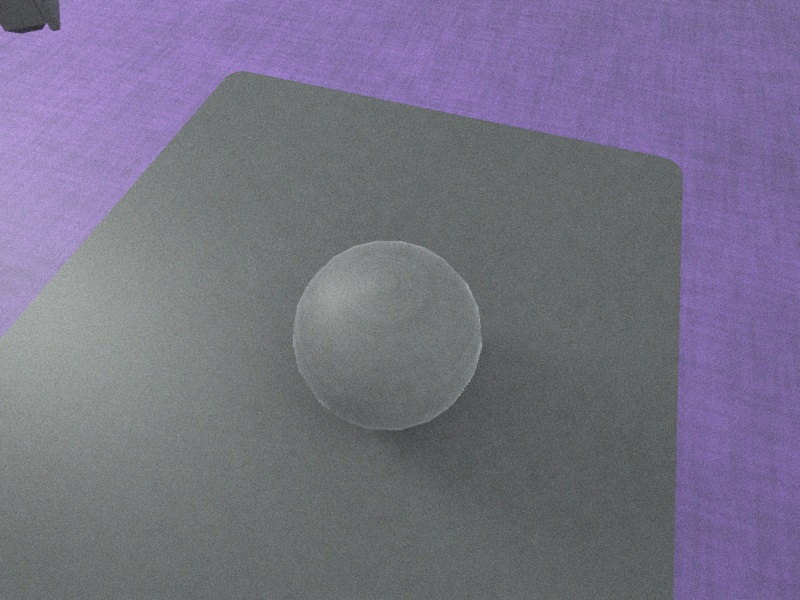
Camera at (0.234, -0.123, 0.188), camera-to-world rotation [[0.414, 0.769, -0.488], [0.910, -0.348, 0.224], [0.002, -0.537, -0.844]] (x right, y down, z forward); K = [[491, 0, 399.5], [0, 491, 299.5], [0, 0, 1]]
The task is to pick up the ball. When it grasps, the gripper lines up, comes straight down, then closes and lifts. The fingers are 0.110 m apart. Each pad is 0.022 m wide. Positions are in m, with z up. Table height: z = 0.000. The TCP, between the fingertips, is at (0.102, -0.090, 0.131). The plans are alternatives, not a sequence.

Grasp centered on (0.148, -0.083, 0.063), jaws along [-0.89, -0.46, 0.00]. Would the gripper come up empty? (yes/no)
yes

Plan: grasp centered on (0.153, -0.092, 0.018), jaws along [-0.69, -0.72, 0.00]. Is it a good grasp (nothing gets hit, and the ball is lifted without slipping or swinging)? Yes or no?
Yes
